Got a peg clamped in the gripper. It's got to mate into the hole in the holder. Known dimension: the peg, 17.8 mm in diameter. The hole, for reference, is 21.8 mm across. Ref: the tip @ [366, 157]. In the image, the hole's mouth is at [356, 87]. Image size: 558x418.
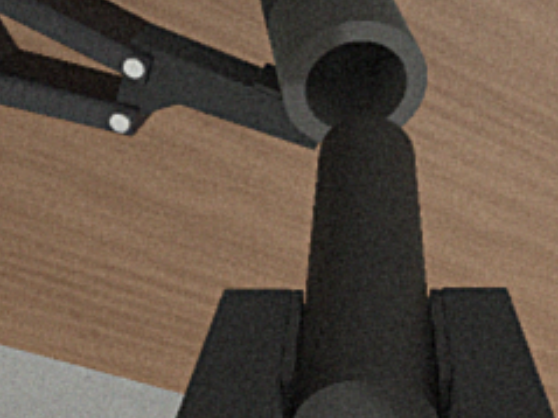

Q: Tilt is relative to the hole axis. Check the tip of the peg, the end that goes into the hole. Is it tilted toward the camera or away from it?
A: Away from it
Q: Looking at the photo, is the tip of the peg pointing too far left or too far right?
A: It's pointing too far right.
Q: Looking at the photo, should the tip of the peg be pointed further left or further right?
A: It should be pointed further left.
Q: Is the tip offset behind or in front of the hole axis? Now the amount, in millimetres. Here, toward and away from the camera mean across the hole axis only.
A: in front, 0.8 mm
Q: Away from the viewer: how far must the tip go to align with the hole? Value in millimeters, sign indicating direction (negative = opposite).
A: 0.8
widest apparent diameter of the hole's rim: 105 px
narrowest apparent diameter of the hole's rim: 87 px
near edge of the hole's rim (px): [341, 44]
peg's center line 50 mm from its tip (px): [366, 361]
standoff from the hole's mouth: 24.0 mm
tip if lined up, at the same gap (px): [382, 155]
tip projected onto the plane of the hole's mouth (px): [342, 88]
